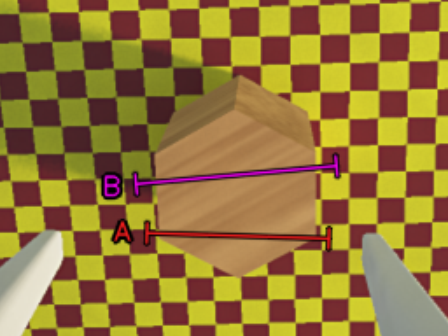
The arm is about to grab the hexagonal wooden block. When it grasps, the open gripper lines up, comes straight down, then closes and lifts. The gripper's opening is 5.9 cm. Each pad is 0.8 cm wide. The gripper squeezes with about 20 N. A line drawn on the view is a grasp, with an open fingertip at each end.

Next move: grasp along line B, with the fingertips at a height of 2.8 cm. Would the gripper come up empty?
No
